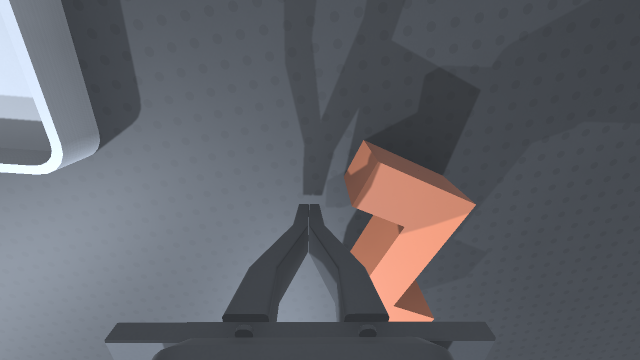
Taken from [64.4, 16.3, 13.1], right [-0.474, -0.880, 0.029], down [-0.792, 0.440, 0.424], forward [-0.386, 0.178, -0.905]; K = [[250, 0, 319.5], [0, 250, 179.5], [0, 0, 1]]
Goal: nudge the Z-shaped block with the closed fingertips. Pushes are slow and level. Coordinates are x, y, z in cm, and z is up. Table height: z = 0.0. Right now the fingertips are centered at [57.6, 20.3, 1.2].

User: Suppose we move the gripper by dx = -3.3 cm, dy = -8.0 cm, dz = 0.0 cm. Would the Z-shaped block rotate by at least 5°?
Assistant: Yes

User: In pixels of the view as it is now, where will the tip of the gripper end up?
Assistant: [462, 201]

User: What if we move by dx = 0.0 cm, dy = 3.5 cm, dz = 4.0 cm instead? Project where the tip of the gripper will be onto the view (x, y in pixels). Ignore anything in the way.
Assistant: [238, 300]

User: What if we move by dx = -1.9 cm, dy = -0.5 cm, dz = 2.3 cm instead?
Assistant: [334, 266]

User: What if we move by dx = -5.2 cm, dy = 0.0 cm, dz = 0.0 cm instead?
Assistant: [348, 277]
